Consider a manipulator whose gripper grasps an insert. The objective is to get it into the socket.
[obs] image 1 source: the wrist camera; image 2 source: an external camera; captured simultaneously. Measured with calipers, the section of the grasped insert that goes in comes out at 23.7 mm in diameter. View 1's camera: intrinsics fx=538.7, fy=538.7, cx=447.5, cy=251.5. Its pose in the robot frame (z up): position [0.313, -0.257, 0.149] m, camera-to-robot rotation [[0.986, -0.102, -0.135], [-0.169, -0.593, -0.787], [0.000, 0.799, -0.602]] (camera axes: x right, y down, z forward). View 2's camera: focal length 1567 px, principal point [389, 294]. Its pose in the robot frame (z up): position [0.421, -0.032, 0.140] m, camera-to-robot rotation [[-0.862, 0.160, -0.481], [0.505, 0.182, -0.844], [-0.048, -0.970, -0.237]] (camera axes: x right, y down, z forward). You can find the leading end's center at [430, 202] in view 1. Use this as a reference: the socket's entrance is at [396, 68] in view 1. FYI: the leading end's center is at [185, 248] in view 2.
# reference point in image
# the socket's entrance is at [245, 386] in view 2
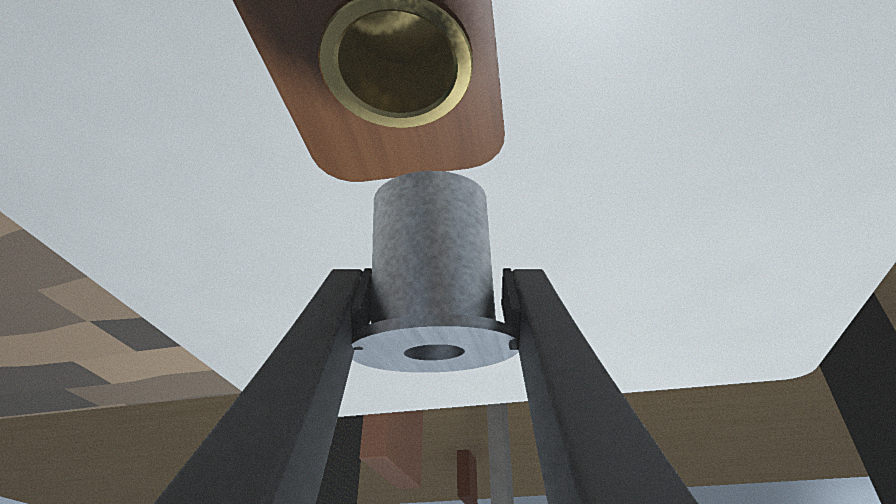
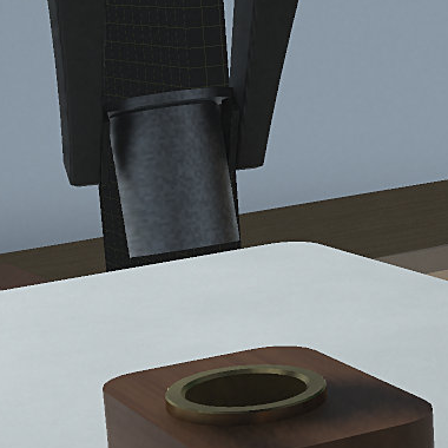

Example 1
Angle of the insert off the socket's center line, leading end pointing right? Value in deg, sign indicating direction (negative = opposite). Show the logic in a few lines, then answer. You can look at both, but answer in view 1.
Leading end at [430, 202]
30 mm back along its center line: [434, 340]
If it were straight, that would be at [426, 328]
The difference has a component of 9.4 px right
At about 5.48 px/mm, that's 9.4 / 5.48 = 1.7 mm
Its rear end leans asin(1.7 / 30) = 3° that way, so its leading end points left
=> -3
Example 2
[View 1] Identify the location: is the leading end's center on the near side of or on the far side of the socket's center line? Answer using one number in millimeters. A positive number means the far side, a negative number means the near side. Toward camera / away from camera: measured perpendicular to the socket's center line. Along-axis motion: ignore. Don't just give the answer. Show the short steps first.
View 1: leading end at [430, 202], socket at [396, 68]
View 2: leading end at [185, 248], socket at [245, 386]
Let g be the gap along the axis, d the offset away from view 1's camera, and s the offset to the right in view 1
s ≈ 9.1 mm
In view 1 it looks 25.7 mm out along the axis: 0.57 g + 0.82 d - 0.05 s = 25.7
In view 2 it looks 30.5 mm out along the axis: 0.96 g + 0.29 d - 0.04 s = 30.5
Solving: g = 28.5 mm, d = 12.1 mm
=> 12.1
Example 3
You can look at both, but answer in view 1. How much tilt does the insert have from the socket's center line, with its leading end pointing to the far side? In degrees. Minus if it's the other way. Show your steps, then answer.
Leading end at [430, 202]
30 mm back along its center line: [434, 340]
If it were straight, that would be at [426, 328]
The difference has a component of 15.5 px to the far side
At about 2.64 px/mm, that's 15.5 / 2.64 = 5.9 mm
Its rear end leans asin(5.9 / 30) = 11° that way, so its leading end points to the near side
=> -11
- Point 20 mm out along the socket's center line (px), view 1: [390, 127]
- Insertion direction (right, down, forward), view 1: [0.00, -0.80, 0.60]
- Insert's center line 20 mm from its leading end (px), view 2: [170, 156]
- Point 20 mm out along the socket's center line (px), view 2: [239, 295]
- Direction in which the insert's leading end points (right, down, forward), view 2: [0.15, 0.99, 0.06]
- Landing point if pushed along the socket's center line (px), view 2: [195, 376]
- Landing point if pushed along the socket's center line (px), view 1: [432, 114]
